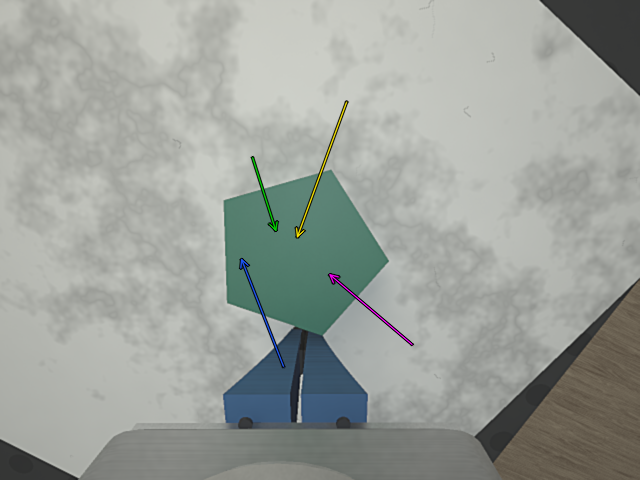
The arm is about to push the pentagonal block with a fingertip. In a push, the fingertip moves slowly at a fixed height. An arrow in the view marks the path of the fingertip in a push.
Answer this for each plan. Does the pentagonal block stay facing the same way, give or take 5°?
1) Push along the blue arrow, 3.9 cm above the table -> No.
